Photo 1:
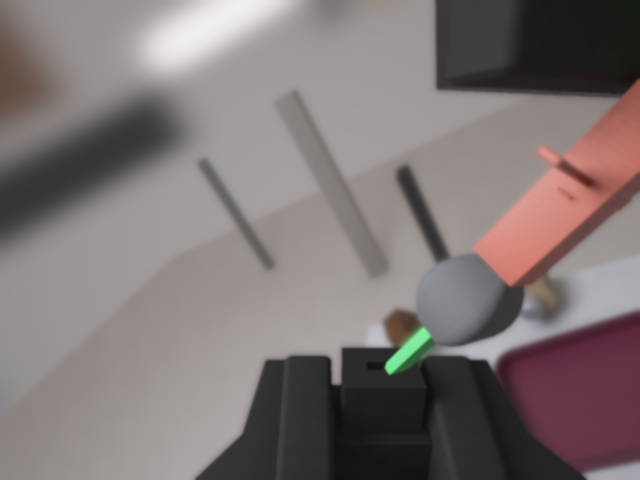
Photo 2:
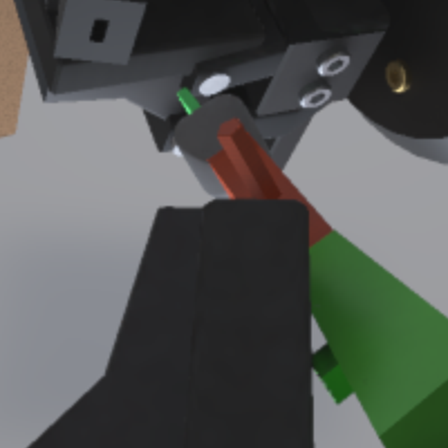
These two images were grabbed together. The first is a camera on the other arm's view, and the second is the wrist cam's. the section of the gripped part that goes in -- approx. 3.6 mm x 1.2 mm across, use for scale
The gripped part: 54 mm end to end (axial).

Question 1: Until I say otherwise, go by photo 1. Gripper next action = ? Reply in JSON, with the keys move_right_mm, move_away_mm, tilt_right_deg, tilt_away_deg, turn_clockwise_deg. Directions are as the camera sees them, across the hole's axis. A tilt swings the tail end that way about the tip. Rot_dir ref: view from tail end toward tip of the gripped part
{"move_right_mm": -1.7, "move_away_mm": 10.2, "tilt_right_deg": -32, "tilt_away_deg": 3, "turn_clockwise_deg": 36}
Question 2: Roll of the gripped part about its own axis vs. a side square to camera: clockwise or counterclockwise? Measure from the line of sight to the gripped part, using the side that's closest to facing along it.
clockwise
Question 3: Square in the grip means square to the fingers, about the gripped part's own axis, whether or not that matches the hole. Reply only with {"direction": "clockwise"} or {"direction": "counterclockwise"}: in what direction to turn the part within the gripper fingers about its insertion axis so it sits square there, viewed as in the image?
{"direction": "clockwise"}
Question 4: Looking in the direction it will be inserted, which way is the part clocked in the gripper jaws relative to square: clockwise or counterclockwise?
Counterclockwise
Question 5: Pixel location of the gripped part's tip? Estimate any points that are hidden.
(394, 369)
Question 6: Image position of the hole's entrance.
(380, 366)
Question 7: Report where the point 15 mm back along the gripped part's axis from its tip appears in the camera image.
(486, 282)
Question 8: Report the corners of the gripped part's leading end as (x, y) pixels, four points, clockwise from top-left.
(385, 367), (398, 363), (403, 370), (389, 374)
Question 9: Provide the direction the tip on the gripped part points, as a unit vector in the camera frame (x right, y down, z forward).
[-0.51, 0.72, 0.47]
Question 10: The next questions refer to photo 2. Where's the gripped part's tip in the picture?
(185, 98)
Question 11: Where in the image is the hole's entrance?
(99, 30)
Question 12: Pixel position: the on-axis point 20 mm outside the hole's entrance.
(91, 179)
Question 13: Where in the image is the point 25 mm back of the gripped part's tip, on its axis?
(271, 206)
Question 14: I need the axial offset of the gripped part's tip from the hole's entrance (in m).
0.008
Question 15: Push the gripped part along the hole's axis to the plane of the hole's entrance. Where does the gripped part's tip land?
(183, 43)
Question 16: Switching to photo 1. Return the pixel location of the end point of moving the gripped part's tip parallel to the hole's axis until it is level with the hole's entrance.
(389, 422)
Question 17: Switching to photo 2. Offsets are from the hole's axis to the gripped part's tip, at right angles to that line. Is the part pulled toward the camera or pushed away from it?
pushed
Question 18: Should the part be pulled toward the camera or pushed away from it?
pulled
